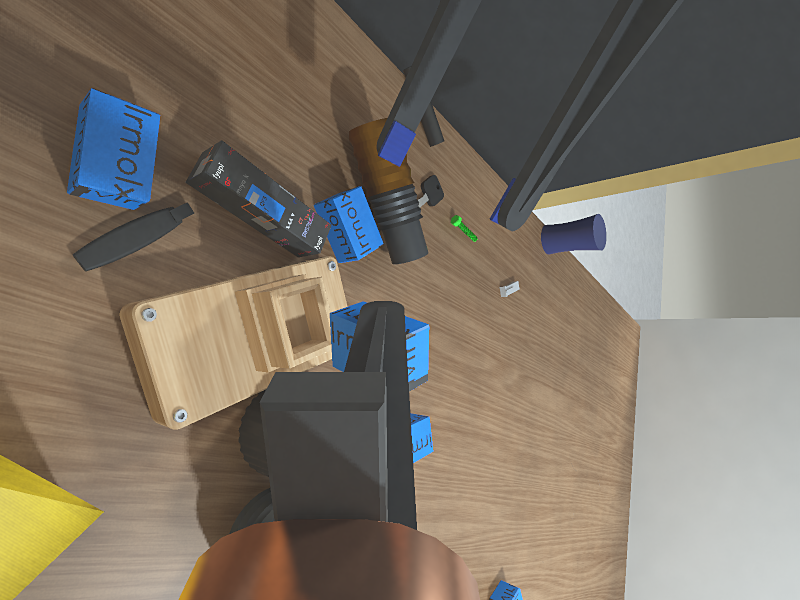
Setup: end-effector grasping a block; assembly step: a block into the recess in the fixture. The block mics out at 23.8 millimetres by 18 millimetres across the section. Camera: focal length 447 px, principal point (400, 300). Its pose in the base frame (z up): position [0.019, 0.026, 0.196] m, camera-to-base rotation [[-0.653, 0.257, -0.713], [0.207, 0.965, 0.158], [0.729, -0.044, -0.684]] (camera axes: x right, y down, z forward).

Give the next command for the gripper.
Tilt the block's back end 16 degrees up in the image and 3 degrees toward the camera, pivoting on its tip. Move the block 5.3 mm up in the image and 4.8 mm toward the camera. Then push it straight in.
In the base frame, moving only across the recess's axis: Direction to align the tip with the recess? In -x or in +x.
+x
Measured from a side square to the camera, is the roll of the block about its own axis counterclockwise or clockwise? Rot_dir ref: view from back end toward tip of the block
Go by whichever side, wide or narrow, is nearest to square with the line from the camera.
counterclockwise
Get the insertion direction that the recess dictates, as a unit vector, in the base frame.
[0.00, 0.00, -1.00]
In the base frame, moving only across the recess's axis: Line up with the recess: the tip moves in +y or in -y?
-y
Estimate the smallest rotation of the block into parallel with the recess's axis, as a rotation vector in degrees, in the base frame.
[16, -2, 0]
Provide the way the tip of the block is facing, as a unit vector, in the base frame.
[-0.04, -0.28, -0.96]
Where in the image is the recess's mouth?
(306, 320)
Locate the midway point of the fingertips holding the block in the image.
(383, 343)
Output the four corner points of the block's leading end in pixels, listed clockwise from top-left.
(329, 313), (360, 302), (362, 350), (332, 363)
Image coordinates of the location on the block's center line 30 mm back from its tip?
(399, 355)
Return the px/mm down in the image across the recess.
2.3
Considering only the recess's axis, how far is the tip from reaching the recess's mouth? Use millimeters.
21.8 mm
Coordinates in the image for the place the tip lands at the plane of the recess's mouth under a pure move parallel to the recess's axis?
(315, 332)
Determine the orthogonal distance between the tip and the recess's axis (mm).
7.2 mm
